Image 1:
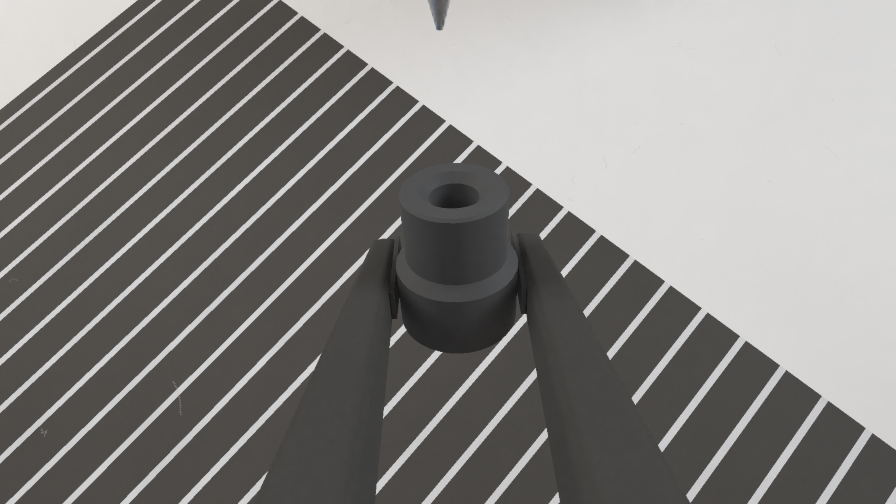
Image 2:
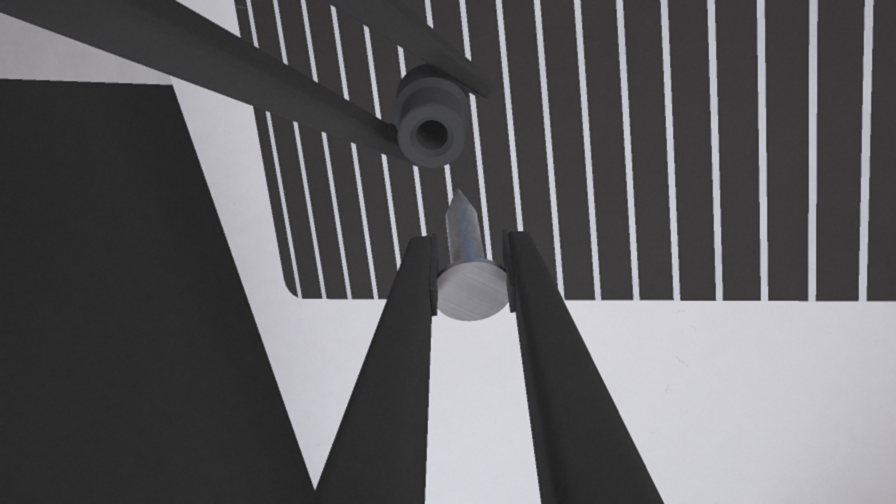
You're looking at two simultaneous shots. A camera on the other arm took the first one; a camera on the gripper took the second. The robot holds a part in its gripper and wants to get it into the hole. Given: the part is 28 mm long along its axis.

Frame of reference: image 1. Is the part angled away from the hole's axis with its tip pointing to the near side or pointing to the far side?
Near side
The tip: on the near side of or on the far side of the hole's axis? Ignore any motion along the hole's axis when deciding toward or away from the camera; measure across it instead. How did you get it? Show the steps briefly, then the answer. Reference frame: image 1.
Image 1: tip at (439, 29), hole at (453, 188)
Image 2: tip at (457, 190), hole at (432, 137)
Let g be the gap along the axis, d the offset away from image 1's camera, and s the offset to the right in image 1
s ≈ -0.8 mm
In image 1 it looks 19.0 mm out along the axis: 0.85 g + 0.53 d = 19.0
In image 2 it looks 4.9 mm across the axis (right is positive): 0.85 d - 0.53 s = 4.9
Solving: g = 19.1 mm, d = 5.3 mm
So: Far side
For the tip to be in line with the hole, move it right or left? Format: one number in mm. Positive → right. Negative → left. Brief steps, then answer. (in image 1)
Tip at (439, 29), hole at (453, 188)
Gap along the axis ≈ 19.1 mm
Pushed straight in, it lands at (446, 169)
Its miss has a component of 6.1 px left
Scale that way ≈ 7.34 px/mm
Offset = 6.1 / 7.34 = 0.8 mm
So: 0.8
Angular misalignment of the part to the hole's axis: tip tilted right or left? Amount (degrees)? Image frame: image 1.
Left, 2 deg
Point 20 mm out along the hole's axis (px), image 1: (447, 35)
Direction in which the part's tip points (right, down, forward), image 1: [0.01, 0.83, 0.55]
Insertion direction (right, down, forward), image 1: [0.04, 0.79, 0.61]
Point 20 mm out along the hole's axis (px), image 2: (431, 182)
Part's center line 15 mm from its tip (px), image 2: (464, 239)
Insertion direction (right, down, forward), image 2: [-0.02, -0.58, 0.82]
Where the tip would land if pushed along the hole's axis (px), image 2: (454, 146)
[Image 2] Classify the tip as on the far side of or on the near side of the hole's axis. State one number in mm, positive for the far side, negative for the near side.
2.3
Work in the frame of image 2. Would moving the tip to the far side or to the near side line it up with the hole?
Near side
